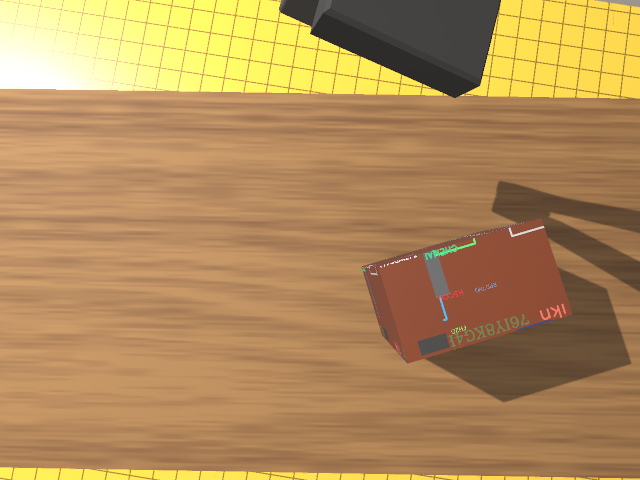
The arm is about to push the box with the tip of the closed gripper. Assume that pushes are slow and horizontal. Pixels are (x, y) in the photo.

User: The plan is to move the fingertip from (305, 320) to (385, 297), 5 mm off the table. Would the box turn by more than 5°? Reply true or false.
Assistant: false
